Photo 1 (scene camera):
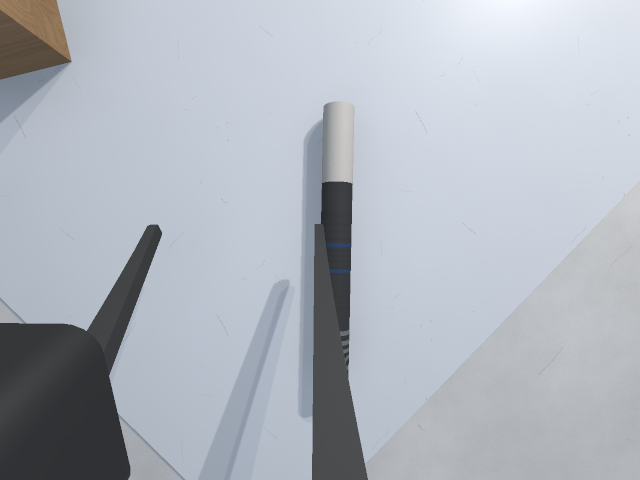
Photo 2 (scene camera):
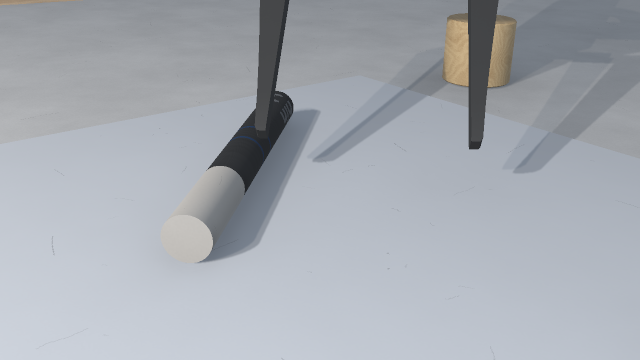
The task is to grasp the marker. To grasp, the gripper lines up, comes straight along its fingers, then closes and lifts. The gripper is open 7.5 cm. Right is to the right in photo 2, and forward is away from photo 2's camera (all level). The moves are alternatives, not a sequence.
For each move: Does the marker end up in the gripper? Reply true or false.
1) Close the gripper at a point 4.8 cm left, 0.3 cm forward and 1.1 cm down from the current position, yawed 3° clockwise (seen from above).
true
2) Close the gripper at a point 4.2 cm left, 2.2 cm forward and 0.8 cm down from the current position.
true
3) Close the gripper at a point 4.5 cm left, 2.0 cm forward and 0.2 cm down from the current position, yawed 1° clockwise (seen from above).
false
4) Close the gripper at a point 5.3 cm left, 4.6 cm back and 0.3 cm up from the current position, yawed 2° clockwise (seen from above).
false
